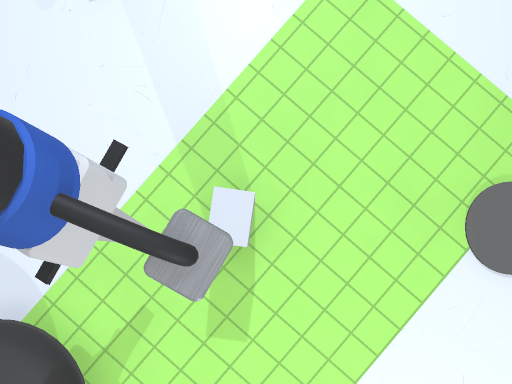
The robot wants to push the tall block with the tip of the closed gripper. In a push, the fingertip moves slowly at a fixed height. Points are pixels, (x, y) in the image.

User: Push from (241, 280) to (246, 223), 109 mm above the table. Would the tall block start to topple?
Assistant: Yes
